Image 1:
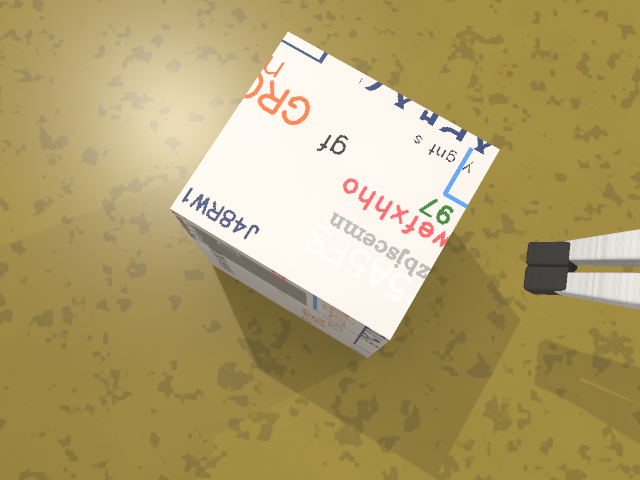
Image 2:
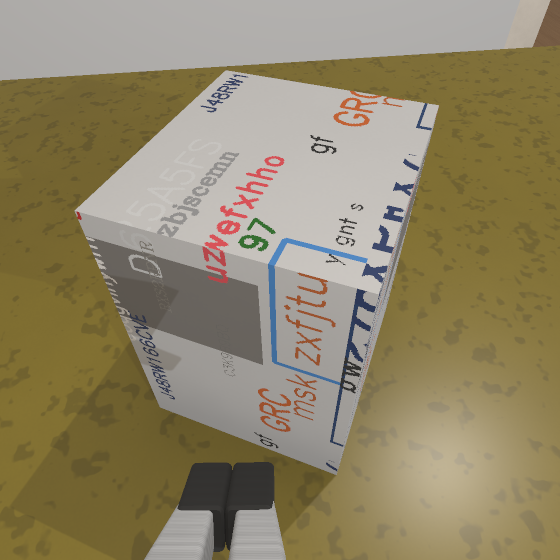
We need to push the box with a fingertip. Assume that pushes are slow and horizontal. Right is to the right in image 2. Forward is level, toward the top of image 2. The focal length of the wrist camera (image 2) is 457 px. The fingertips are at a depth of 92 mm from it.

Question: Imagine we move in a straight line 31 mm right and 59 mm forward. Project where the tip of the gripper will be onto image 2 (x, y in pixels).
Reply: (354, 267)

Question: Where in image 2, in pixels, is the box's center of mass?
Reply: (281, 275)

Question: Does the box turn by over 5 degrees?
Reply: Yes.
